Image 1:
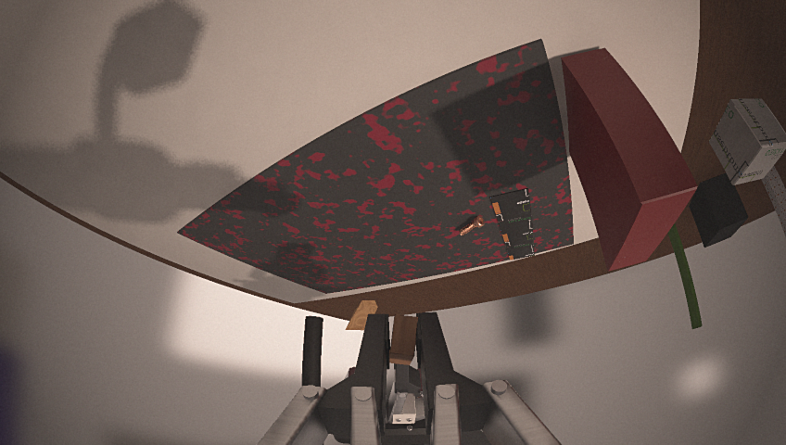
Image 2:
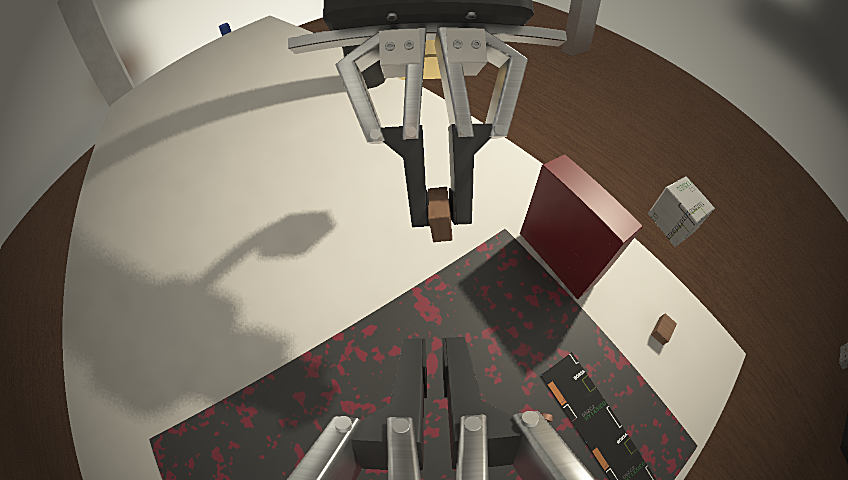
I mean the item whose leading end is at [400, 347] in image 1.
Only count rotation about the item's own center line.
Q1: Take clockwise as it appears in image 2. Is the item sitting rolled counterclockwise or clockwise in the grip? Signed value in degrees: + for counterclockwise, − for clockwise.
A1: 7
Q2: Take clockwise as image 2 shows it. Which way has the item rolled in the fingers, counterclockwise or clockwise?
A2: Counterclockwise
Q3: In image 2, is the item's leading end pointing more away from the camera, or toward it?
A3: Toward
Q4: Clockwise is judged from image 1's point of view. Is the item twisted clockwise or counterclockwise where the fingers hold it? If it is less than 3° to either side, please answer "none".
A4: Clockwise
